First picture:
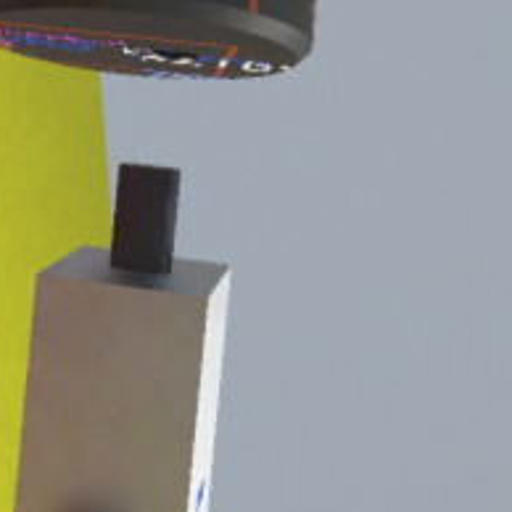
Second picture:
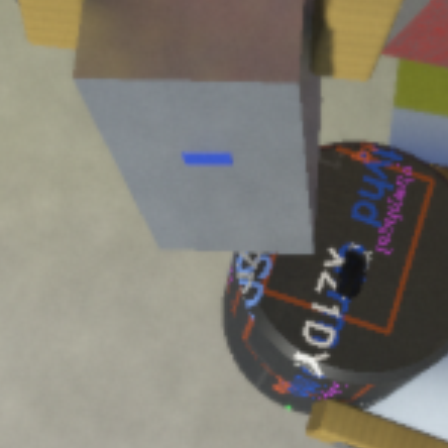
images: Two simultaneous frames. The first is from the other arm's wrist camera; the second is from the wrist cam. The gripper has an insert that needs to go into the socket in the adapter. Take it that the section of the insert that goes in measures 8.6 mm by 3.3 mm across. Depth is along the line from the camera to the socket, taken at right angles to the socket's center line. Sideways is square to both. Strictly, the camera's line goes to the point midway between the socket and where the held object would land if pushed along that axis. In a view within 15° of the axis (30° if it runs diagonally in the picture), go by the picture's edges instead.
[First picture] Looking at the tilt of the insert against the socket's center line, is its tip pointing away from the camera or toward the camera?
toward
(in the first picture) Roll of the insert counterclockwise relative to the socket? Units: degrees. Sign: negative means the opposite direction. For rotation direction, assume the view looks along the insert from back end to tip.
14
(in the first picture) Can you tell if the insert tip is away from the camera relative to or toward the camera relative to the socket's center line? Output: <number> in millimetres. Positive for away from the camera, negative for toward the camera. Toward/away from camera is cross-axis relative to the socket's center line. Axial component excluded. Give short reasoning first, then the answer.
The first picture: tip at [150, 166], socket at [162, 53]
The second picture: tip at [251, 211], socket at [353, 271]
Let g be the gap along the axis, d the offset away from the first picture's camera, and s the offset to the right in the first picture
s ≈ -0.2 mm
In the first picture it looks 15.2 mm out along the axis: 0.98 g + 0.19 d = 15.2
In the second picture it looks -17.2 mm across the axis (right is positive): -0.95 d + 0.31 s = -17.2
Solving: g = 12.0 mm, d = 18.0 mm
Answer: 18.0
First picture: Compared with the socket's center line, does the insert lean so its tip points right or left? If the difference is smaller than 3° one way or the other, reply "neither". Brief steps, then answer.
Tip at [150, 166]
30 mm back along its center line: [128, 386]
If it were straight, that would be at [128, 397]
The difference has a component of 0.5 px left
At about 7.53 px/mm, that's 0.5 / 7.53 = 0.1 mm
Its back end leans asin(0.1 / 30) = 0° that way
Answer: neither
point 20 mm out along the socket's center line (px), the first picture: [146, 226]
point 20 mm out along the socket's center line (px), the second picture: [379, 232]
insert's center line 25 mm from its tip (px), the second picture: [233, 136]
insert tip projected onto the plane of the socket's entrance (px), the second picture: [244, 236]
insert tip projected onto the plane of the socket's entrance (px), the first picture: [158, 78]
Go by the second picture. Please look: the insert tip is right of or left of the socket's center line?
left
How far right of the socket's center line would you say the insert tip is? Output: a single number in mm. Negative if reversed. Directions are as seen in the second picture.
-17.8
